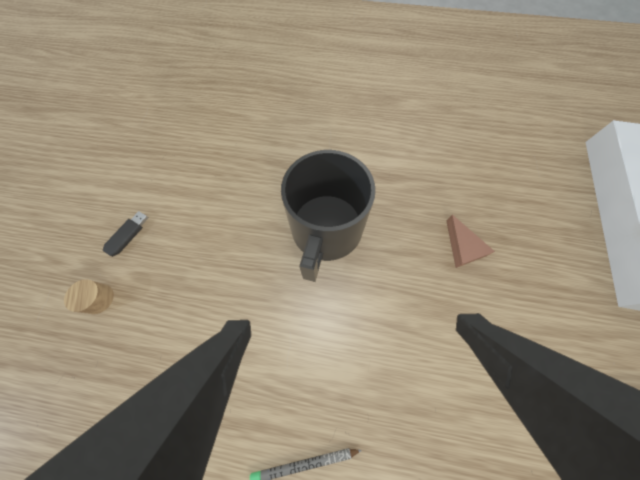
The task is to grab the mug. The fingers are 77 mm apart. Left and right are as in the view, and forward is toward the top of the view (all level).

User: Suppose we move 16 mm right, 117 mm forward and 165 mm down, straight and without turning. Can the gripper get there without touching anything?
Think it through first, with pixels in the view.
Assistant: Path of the gripper's tip: (353, 325) to (348, 225)
Height above the table: 159 mm to -6 mm
After 137 mm, a finger hits the mug at (302, 255).
Answer: No
